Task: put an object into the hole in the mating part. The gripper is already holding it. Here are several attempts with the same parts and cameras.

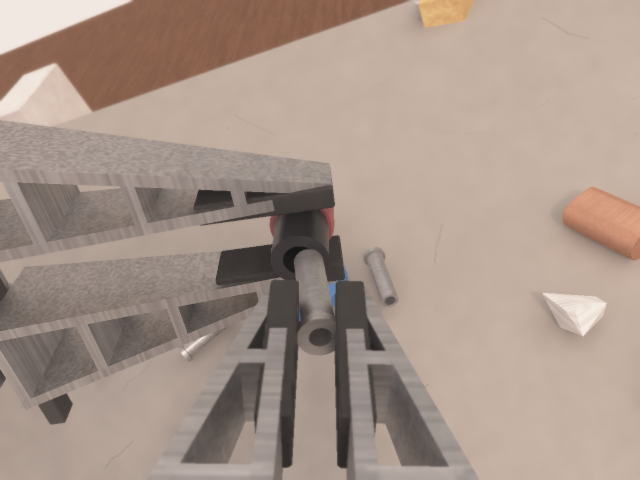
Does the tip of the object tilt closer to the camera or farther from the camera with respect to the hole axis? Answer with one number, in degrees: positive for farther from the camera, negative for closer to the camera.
3.7
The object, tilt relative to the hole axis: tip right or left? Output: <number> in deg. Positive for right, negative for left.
-6.0
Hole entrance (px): (300, 260)
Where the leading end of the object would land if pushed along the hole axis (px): (308, 260)
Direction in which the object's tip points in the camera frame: [-0.10, -0.51, 0.86]

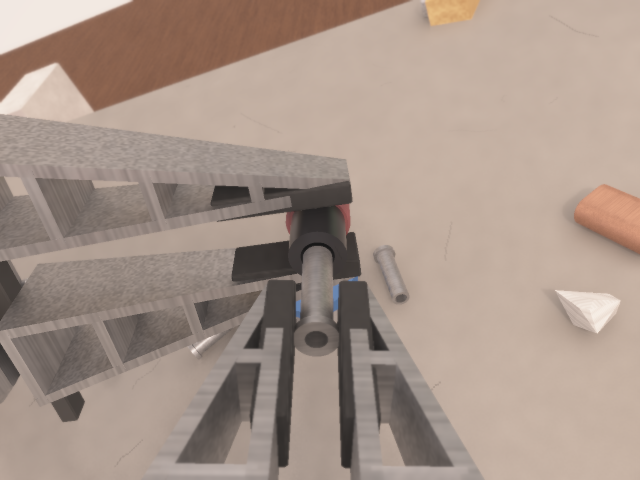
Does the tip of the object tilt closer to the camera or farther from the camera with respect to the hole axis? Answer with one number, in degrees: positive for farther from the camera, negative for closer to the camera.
0.0
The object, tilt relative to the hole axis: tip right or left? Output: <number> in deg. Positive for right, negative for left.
0.0
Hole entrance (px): (317, 256)
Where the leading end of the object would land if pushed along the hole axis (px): (317, 256)
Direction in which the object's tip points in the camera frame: [0.00, -0.56, 0.83]

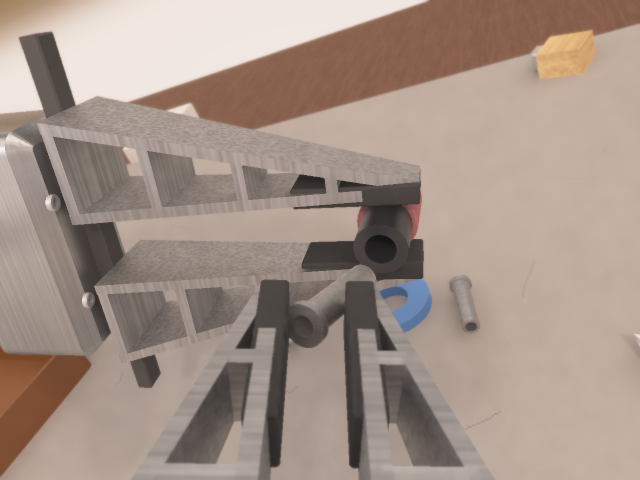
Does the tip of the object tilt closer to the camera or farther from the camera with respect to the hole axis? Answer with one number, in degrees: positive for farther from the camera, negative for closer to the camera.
5.0
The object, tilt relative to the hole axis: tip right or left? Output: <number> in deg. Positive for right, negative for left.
18.3
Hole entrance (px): (380, 249)
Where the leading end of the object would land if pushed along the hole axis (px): (370, 253)
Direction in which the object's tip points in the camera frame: [0.49, -0.29, 0.82]

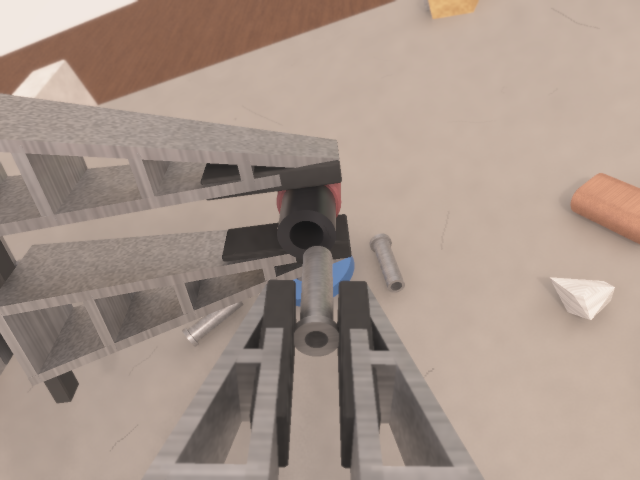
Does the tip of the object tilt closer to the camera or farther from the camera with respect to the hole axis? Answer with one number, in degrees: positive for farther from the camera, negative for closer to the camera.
0.0
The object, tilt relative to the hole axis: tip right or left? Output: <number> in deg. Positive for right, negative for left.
-0.8
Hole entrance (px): (306, 235)
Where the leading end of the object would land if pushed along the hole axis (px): (317, 249)
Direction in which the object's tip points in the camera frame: [0.00, -0.56, 0.83]

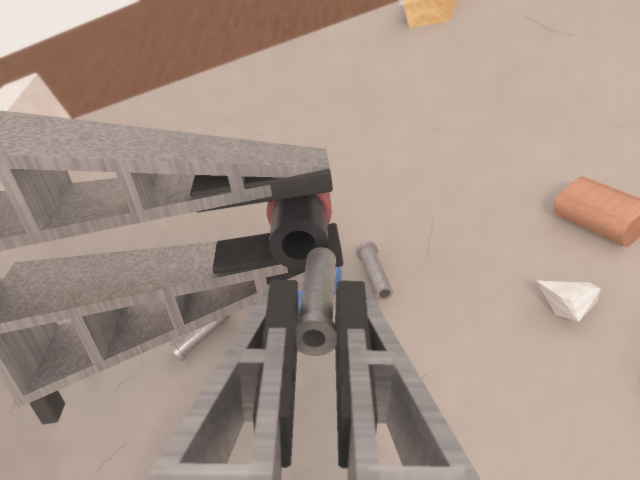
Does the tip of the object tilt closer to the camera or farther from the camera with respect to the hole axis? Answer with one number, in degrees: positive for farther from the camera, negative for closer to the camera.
0.7
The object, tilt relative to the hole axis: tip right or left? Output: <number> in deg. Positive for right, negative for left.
4.7
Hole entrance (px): (299, 245)
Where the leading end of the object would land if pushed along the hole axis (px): (321, 255)
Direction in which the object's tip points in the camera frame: [0.05, -0.54, 0.84]

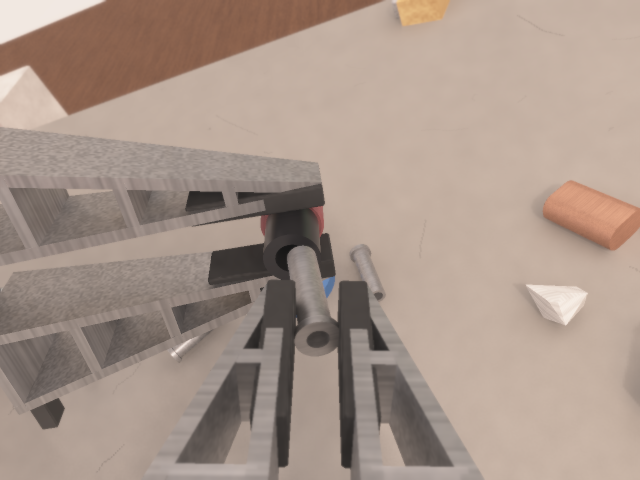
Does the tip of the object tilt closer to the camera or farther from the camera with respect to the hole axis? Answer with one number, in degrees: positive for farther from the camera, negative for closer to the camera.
-0.2
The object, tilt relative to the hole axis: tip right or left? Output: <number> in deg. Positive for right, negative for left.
-6.3
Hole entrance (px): (292, 258)
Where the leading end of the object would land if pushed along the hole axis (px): (301, 250)
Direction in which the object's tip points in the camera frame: [-0.15, -0.56, 0.82]

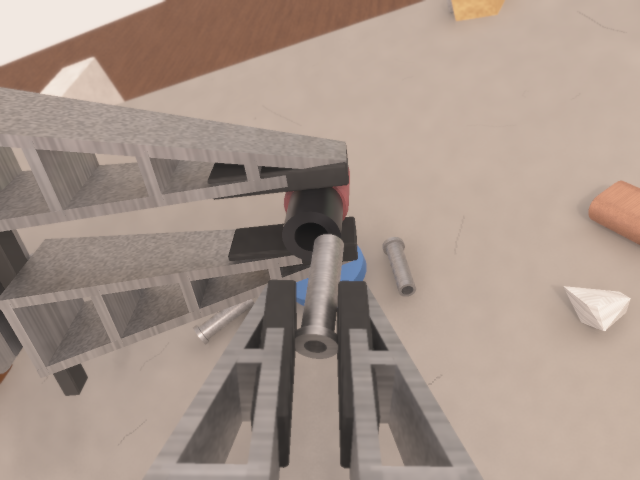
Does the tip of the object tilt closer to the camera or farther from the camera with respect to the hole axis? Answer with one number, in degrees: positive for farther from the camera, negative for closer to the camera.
-14.2
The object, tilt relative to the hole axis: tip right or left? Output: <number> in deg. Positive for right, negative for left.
1.3
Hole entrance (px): (311, 237)
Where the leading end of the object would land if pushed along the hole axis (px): (329, 237)
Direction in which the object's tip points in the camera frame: [0.11, -0.74, 0.67]
